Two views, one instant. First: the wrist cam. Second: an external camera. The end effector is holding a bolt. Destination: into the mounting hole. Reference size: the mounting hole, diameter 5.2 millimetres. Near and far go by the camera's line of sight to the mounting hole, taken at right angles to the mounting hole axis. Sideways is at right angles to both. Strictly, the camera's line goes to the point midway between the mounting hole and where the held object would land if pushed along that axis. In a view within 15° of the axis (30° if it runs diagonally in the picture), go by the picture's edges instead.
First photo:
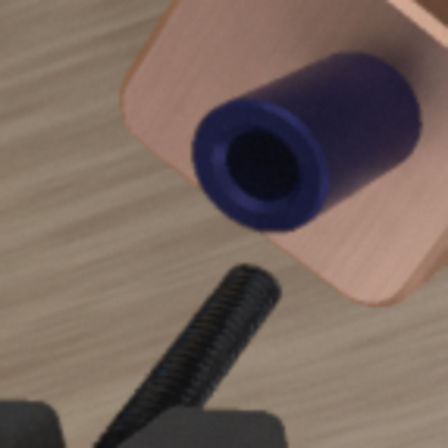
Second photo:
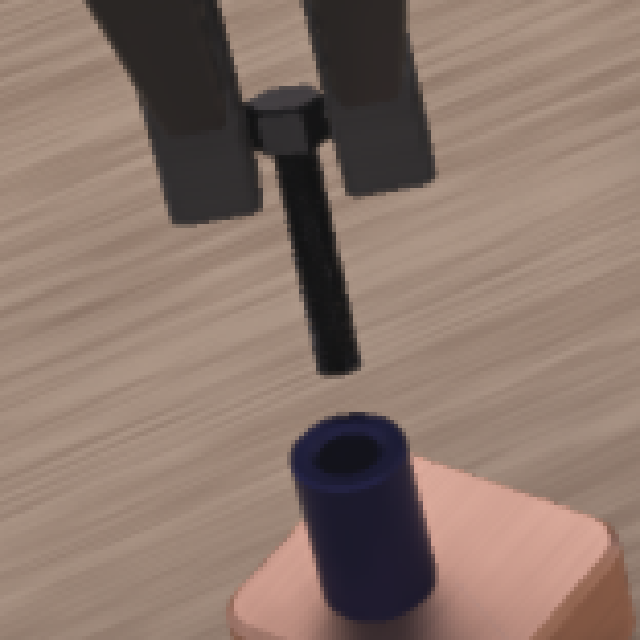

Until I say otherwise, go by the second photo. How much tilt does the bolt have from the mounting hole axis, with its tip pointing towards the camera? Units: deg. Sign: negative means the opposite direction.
18

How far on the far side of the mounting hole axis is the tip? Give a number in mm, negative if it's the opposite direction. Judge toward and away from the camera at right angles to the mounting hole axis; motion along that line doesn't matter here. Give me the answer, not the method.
7.8

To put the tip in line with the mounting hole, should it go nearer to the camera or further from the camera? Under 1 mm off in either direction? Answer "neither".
nearer

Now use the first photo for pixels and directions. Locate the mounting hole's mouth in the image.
(257, 169)

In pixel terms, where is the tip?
(255, 283)

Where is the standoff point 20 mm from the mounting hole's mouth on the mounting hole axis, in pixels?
(73, 268)

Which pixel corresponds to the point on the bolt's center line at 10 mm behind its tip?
(185, 378)

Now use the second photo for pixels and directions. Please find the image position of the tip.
(339, 368)

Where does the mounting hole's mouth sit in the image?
(347, 448)

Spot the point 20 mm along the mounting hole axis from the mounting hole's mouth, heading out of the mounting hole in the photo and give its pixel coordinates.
(304, 268)

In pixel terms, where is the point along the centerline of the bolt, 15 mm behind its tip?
(306, 206)

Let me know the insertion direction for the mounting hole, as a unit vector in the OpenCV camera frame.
[0.05, 0.72, 0.69]

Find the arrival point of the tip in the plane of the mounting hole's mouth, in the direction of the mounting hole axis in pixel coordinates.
(344, 387)

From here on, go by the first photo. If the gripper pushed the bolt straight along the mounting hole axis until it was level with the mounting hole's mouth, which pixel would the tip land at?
(271, 273)

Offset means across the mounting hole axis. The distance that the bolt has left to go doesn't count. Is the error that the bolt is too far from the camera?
Yes

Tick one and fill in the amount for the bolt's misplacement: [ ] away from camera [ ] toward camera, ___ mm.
Away from camera, 4.3 mm

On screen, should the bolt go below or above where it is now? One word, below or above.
above

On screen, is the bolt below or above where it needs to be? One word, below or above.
below
